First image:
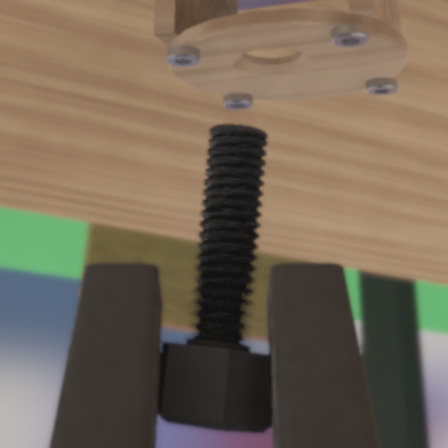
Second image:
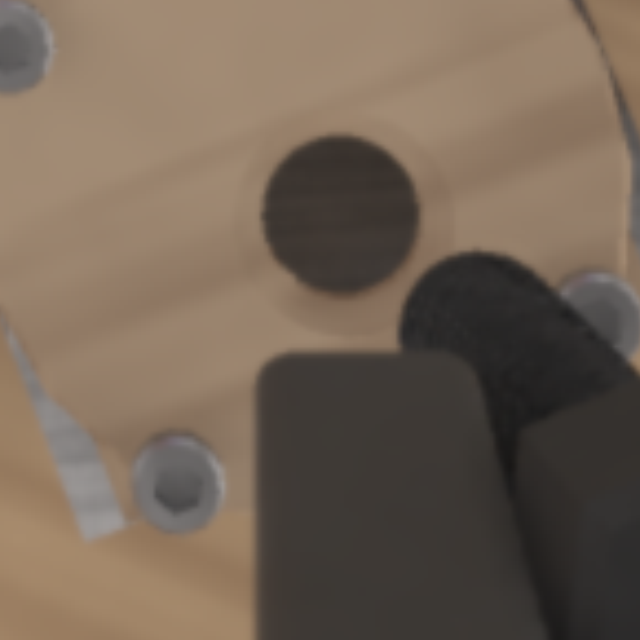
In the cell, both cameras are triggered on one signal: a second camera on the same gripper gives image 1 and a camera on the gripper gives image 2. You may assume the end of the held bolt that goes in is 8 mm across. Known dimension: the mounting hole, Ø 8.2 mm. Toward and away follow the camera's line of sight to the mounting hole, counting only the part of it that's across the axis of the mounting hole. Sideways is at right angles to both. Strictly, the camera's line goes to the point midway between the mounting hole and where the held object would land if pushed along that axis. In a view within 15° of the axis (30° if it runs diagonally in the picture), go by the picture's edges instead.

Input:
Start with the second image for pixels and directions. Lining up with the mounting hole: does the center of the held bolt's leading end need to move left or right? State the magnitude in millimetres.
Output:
3.5 mm left
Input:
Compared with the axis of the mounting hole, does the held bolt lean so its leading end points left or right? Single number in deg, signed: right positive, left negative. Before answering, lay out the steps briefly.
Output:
Leading end at (477, 334)
20 mm back along its center line: (623, 497)
If it were straight, that would be at (566, 501)
The difference has a component of 52.9 px right
At about 25.83 px/mm, that's 52.9 / 25.83 = 2.0 mm
Its back end leans asin(2.0 / 20) = 6° that way, so its leading end points left
So: -6
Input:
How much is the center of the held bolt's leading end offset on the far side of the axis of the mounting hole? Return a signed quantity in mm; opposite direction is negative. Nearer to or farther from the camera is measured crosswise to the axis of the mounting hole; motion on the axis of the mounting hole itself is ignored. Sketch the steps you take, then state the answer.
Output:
The second image: leading end at (477, 334), mounting hole at (344, 222)
The first image: leading end at (238, 131), mounting hole at (272, 62)
Let g be the gap along the axis, d the offset away from the second image's camera, and s the offset to the right in the second image
s ≈ 3.5 mm
In the second image it looks 6.6 mm out along the axis: 0.28 g + 0.96 d - 0.04 s = 6.6
In the first image it looks 8.8 mm out along the axis: 0.95 g - 0.3 d + 0.11 s = 8.8
Solving: g = 10.1 mm, d = 4.1 mm
So: 4.1
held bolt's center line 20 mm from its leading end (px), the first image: (222, 296)
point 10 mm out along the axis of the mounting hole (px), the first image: (274, 134)
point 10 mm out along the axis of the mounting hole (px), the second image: (369, 282)
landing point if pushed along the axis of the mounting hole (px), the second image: (443, 269)
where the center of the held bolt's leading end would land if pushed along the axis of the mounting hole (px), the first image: (237, 57)
